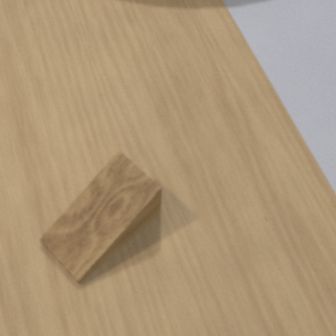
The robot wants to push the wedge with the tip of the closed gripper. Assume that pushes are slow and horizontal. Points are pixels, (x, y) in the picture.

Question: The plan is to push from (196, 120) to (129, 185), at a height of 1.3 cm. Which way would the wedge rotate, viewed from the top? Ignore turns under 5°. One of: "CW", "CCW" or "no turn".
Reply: no turn
